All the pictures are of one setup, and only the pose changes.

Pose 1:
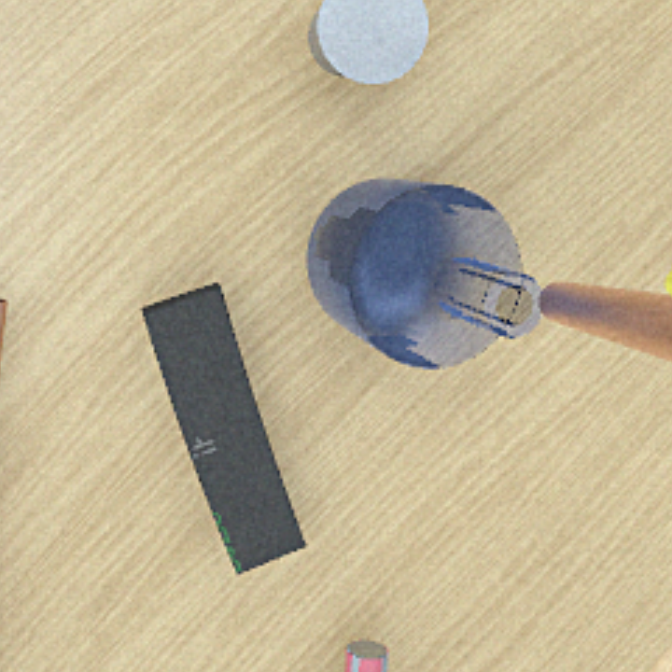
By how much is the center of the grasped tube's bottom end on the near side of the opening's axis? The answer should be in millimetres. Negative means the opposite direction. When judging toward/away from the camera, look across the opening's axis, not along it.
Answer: +2.3

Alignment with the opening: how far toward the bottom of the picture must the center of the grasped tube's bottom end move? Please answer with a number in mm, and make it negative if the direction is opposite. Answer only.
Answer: +3.7
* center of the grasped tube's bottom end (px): (559, 301)
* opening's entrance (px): (514, 305)
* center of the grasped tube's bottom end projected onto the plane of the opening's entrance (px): (511, 286)

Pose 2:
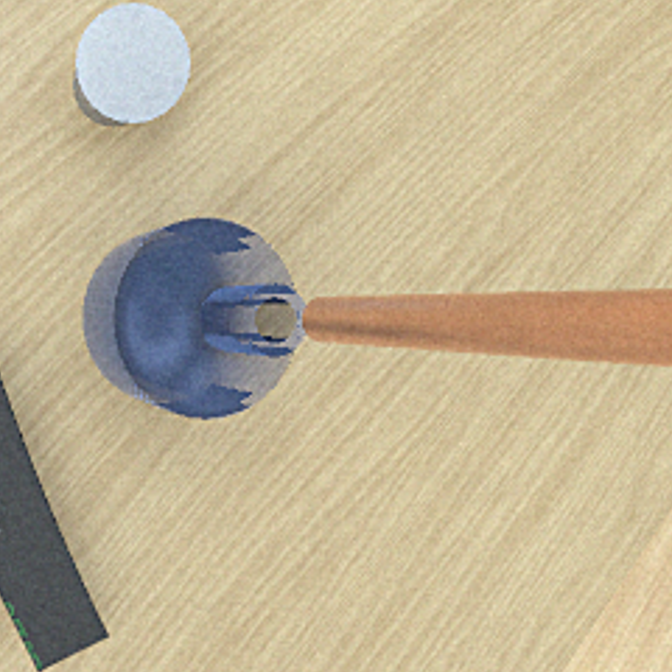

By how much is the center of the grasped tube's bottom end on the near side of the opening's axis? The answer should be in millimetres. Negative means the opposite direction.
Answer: -0.2

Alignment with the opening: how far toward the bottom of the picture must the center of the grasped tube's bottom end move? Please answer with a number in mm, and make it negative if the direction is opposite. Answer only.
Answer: +0.3
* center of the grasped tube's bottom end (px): (322, 319)
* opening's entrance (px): (275, 320)
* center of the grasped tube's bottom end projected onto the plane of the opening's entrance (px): (276, 318)

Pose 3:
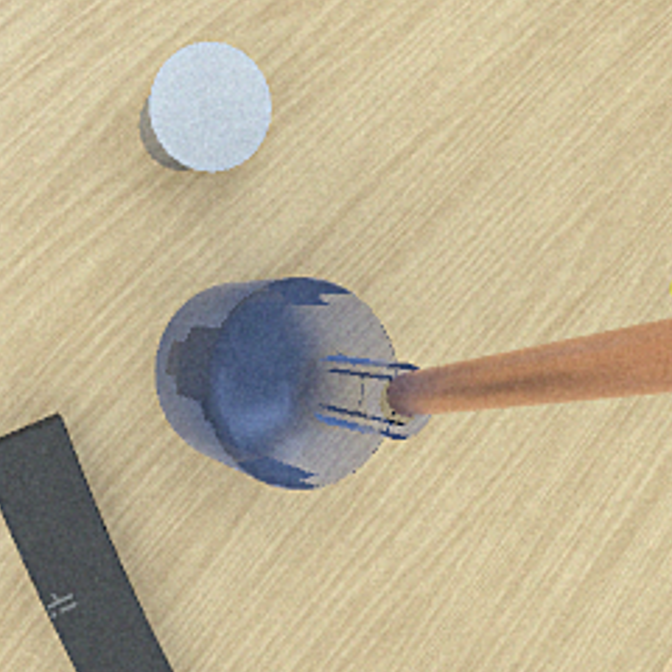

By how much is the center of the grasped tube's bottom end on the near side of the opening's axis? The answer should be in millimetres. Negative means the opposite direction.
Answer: -0.7

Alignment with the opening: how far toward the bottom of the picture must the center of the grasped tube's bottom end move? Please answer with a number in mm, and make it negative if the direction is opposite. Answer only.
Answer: +1.4
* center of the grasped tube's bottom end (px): (407, 394)
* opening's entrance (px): (400, 401)
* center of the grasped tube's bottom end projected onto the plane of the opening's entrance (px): (405, 394)
